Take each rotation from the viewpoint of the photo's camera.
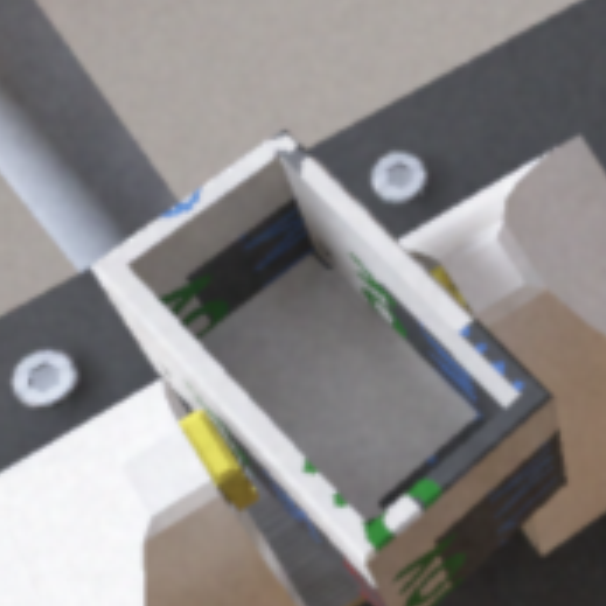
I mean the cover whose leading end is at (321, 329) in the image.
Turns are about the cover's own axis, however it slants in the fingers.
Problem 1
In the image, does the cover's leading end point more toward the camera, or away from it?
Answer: toward
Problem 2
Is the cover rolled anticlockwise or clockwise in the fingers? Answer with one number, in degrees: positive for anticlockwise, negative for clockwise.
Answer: 9
